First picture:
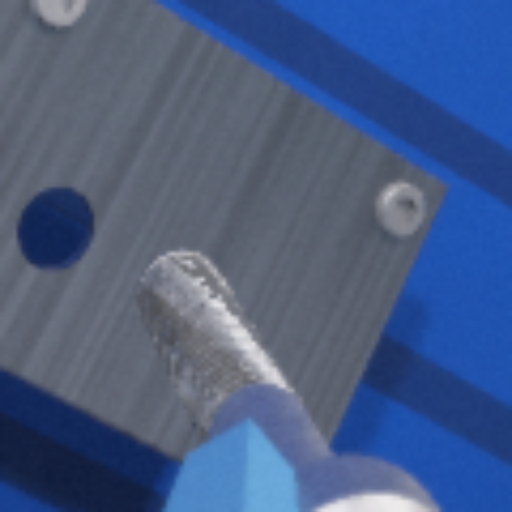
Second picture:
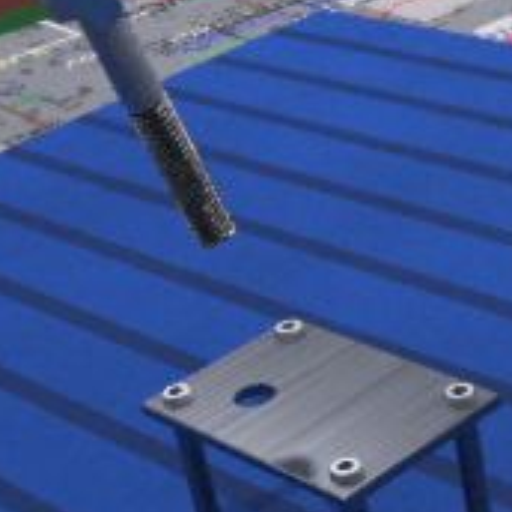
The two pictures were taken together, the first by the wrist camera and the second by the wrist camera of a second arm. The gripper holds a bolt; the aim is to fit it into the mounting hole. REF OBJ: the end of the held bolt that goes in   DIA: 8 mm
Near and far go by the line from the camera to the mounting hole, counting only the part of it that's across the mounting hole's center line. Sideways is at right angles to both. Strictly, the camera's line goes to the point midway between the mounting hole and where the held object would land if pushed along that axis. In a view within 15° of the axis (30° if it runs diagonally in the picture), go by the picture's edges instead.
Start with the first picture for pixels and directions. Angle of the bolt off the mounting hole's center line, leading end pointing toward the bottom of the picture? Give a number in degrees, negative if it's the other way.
-12
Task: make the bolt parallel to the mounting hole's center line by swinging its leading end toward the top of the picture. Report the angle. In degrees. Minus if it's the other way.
-12
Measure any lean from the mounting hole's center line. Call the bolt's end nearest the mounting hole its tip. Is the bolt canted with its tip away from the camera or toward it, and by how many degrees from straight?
Tip away from the camera, 5°
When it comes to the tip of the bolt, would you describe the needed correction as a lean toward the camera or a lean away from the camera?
Toward
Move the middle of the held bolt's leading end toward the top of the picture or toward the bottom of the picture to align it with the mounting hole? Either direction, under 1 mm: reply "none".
none
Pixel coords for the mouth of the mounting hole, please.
(56, 228)
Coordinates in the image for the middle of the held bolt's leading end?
(178, 291)
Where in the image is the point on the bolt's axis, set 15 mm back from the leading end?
(215, 357)
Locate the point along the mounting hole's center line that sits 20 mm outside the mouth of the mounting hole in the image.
(122, 264)
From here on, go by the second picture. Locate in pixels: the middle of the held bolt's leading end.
(216, 236)
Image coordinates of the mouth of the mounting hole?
(254, 395)
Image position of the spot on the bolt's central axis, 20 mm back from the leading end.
(169, 146)
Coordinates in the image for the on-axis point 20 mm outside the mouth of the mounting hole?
(233, 306)
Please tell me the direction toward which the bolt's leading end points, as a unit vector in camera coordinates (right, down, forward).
[0.34, 0.74, 0.58]
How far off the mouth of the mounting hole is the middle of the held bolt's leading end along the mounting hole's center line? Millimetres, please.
35 mm
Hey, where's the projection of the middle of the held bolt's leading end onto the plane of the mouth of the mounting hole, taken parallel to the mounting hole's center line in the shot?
(254, 394)
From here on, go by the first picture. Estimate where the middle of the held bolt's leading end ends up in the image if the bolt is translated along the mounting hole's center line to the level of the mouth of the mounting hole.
(54, 226)
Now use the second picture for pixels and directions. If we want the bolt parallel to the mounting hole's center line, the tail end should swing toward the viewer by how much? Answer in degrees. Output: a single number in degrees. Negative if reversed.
-3
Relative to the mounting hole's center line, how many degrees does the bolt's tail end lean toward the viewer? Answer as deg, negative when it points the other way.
3
